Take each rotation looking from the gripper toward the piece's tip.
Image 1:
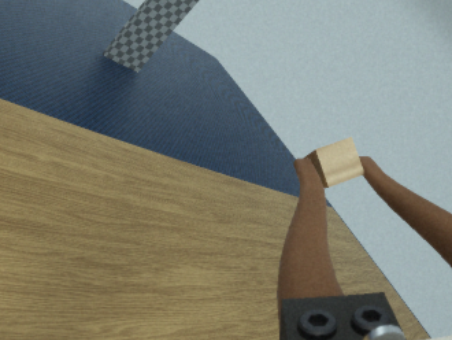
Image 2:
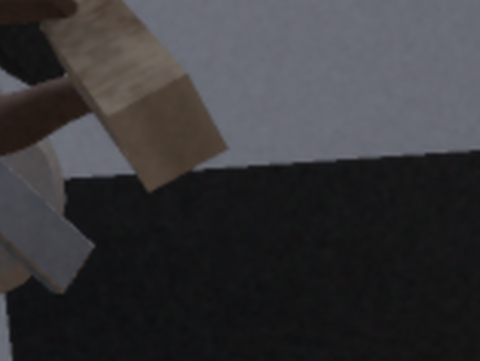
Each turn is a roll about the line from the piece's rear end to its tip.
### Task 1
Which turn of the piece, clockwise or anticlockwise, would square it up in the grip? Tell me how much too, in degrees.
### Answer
clockwise, 17 degrees
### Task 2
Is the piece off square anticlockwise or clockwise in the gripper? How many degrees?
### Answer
anticlockwise, 17 degrees
